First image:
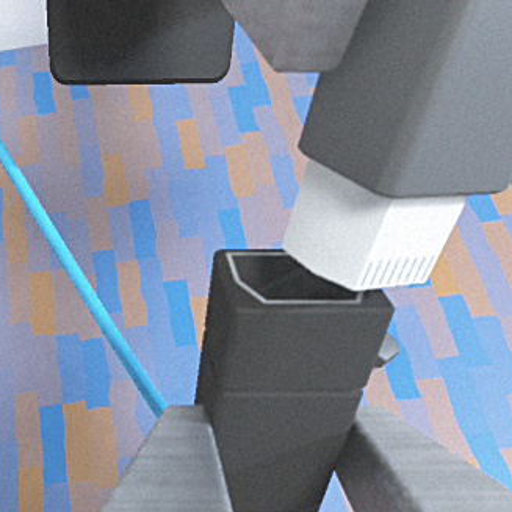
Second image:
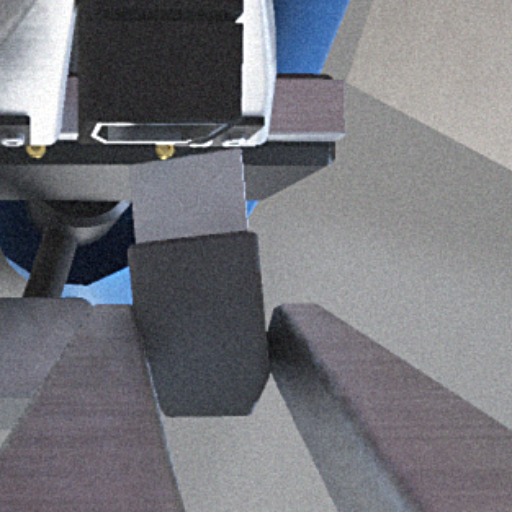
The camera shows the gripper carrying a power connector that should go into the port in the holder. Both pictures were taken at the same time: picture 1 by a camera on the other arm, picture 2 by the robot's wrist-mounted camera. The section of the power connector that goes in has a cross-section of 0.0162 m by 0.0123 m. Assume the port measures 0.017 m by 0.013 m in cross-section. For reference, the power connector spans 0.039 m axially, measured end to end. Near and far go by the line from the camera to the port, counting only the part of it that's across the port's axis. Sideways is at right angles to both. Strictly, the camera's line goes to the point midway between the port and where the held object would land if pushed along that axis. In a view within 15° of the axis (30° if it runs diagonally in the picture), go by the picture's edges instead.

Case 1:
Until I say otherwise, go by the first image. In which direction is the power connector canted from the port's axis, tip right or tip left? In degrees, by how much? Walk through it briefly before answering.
Tip at x=357, y=264
20 mm back along its center line: x=425, y=99
If it were straight, that would be at x=409, y=99
The difference has a component of 17.0 px right
At about 9.9 px/mm, that's 17.0 / 9.9 = 1.7 mm
Its back end leans asin(1.7 / 20) = 5° that way, so its tip points left
Answer: Left, 5 degrees
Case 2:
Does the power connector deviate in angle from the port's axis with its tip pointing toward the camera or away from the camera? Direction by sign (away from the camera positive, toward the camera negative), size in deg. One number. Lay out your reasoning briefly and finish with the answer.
Tip at x=357, y=264
20 mm back along its center line: x=425, y=99
If it were straight, that would be at x=409, y=99
The difference has a component of 2.9 px away from the camera
At about 2.23 px/mm, that's 2.9 / 2.23 = 1.3 mm
Its back end leans asin(1.3 / 20) = 4° that way, so its tip points toward the camera
Answer: -4
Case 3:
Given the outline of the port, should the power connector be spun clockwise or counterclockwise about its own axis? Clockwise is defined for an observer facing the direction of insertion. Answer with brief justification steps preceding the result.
Across its tip, its midline runs from x=328, y=244 to x=389, y=287
Matched to the port, that would run from x=342, y=245 to x=374, y=287
So it's rolled about 21° counterclockwise
Answer: Clockwise
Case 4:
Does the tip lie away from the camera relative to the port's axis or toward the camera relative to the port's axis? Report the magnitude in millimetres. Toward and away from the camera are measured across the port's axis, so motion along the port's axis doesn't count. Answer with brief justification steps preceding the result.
The first image: tip at x=357, y=264, port at x=298, y=276
The second image: tip at x=187, y=161, port at x=152, y=133
Let g be the gap along the axis, d the offset away from the first image's camera, and s the offset to the right in the first image
s ≈ 7.0 mm
In the first image it looks 2.7 mm out along the axis: 0.89 g + 0.46 d - 0.02 s = 2.7
In the second image it looks 4.4 mm out along the axis: 0.98 g - 0.16 d + 0.11 s = 4.4
Solving: g = 3.6 mm, d = -0.8 mm
Answer: Toward, 0.8 mm
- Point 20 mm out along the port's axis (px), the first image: x=334, y=125
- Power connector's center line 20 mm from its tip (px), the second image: x=198, y=288
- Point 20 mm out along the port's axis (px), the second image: x=151, y=266
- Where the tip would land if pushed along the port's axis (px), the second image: x=187, y=138
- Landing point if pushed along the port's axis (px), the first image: x=350, y=288
